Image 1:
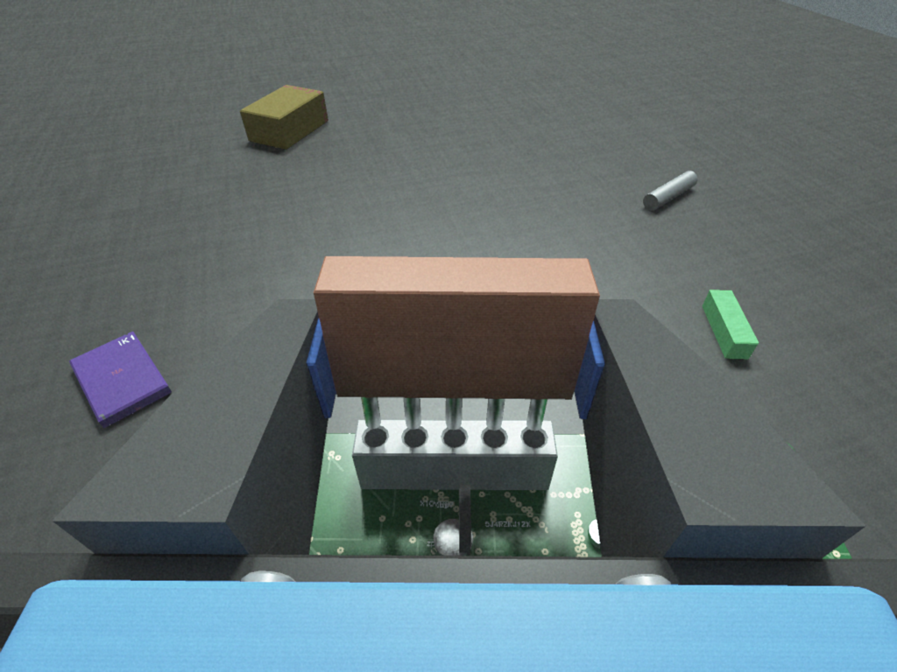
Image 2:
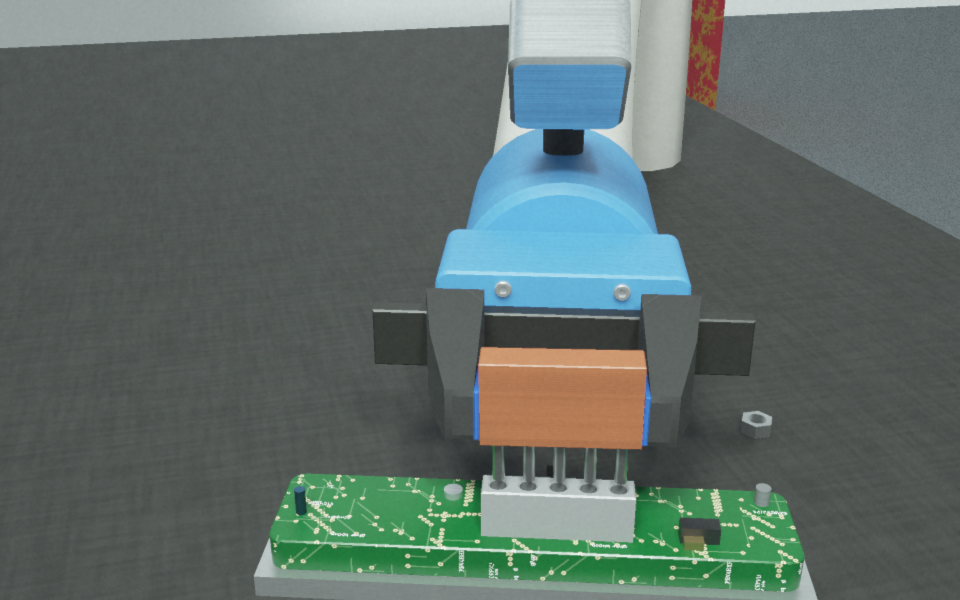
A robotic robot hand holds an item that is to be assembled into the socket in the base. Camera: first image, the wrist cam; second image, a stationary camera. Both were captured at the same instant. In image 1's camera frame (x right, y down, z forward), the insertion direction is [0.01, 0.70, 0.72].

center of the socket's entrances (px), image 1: [454, 436]
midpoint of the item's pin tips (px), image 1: [453, 423]
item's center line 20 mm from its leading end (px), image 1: [455, 353]
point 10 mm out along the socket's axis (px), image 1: [454, 407]
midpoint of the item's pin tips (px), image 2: [559, 479]
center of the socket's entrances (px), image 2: [558, 486]
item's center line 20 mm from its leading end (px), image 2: [560, 415]
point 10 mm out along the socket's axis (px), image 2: [559, 454]
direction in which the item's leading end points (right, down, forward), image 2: [0.01, 0.90, 0.44]
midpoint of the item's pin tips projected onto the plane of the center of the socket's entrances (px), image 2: [559, 488]
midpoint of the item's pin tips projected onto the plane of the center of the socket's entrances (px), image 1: [453, 431]
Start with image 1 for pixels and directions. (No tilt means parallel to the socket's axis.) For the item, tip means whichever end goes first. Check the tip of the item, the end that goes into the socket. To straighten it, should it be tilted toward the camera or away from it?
Away from it
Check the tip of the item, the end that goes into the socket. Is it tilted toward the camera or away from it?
Toward the camera
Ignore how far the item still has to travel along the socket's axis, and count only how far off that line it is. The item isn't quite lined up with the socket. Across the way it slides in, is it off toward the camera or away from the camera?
away
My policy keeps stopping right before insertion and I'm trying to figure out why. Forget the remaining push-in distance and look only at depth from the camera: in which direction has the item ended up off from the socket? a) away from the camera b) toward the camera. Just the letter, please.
a
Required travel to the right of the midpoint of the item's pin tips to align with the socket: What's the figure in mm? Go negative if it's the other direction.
0.2
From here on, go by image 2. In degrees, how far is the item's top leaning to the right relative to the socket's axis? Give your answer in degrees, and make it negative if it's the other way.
-0.7
